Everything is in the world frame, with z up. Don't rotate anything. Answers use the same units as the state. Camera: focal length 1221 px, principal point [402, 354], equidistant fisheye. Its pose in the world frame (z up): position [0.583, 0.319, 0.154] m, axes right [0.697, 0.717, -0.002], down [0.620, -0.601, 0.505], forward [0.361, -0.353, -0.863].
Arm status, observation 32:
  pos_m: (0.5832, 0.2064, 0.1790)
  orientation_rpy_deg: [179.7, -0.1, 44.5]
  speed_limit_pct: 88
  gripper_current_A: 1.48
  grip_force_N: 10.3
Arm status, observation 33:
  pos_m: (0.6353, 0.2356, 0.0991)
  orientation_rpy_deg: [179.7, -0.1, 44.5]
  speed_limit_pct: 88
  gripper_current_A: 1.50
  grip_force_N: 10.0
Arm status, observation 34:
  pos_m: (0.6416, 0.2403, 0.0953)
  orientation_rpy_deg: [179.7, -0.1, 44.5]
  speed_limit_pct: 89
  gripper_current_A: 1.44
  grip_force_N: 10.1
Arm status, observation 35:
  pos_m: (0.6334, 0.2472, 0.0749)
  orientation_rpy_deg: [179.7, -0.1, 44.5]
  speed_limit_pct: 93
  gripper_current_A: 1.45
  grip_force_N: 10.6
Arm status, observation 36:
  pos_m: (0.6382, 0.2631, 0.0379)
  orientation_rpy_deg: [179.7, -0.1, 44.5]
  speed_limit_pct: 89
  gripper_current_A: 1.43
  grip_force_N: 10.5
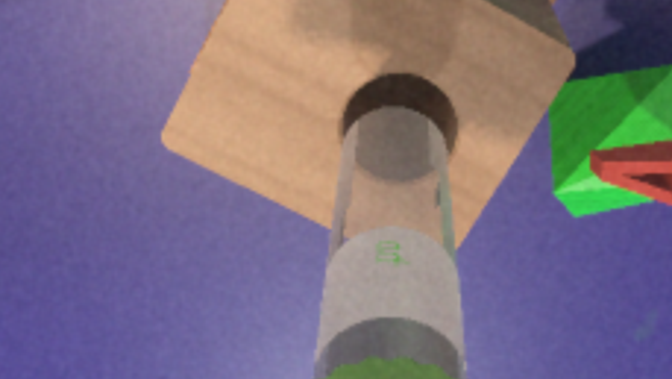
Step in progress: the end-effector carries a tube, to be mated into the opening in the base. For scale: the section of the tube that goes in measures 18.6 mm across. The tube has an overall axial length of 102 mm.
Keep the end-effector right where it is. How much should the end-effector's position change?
(0.0000, 0.0000, 0.0000)

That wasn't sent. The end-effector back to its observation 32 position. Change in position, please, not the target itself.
(-0.0550, -0.0567, 0.1411)

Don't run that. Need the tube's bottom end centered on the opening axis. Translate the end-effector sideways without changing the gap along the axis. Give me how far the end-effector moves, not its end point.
(0.0011, 0.0002, 0.0000)
